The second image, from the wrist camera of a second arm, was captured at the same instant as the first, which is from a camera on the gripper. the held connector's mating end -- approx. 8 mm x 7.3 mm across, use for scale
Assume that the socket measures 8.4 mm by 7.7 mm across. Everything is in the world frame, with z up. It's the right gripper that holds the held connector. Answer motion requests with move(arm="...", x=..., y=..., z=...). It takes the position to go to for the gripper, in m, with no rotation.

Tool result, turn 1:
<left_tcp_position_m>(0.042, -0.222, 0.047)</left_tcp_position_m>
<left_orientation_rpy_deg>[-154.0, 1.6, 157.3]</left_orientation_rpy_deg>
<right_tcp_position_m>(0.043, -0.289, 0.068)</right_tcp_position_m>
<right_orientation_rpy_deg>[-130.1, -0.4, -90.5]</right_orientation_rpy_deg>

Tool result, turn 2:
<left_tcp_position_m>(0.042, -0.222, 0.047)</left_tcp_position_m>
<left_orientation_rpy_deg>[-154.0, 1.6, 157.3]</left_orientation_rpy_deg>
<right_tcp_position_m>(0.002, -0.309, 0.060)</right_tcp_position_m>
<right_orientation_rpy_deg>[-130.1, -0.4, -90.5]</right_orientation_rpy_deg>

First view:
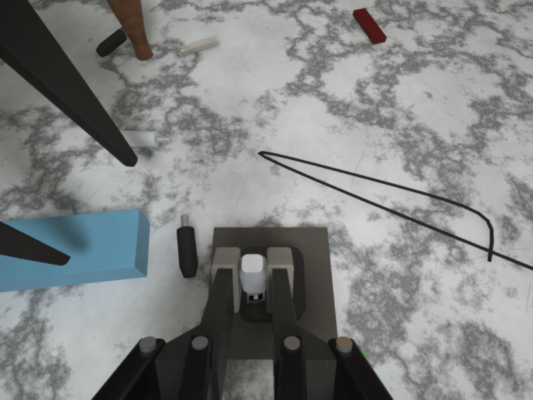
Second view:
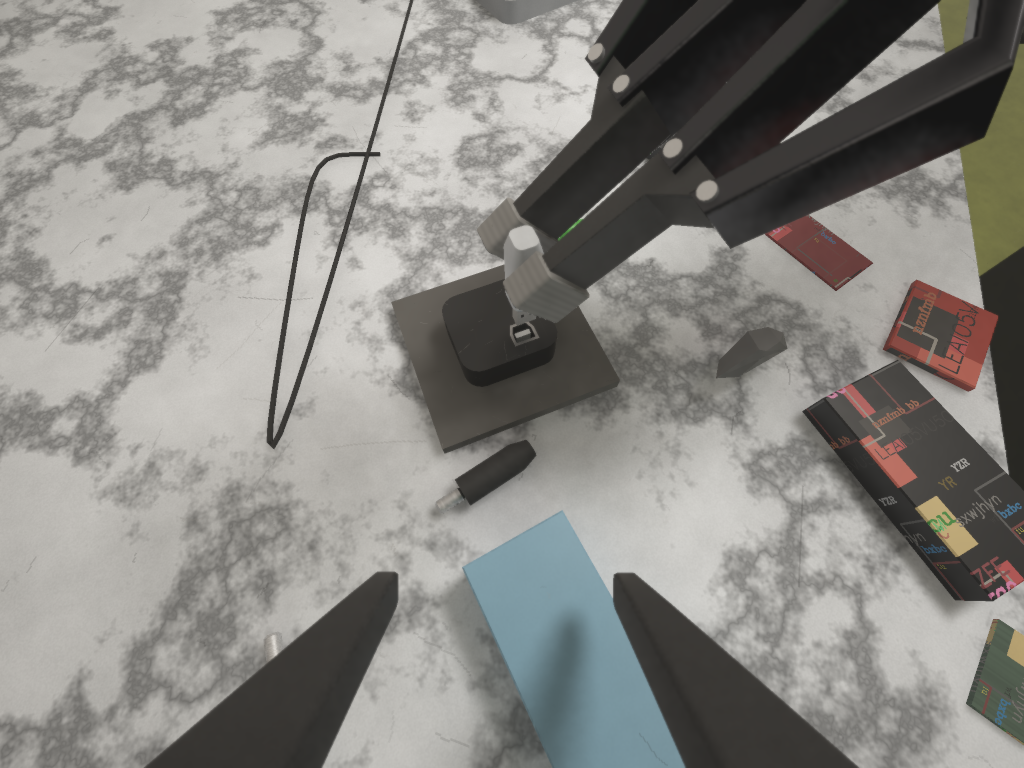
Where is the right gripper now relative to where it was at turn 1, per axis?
(-0.041, -0.020, -0.008)

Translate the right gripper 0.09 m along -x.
move(arm="right", x=-0.088, y=-0.309, z=0.060)

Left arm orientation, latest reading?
[-154.0, 1.6, 157.3]
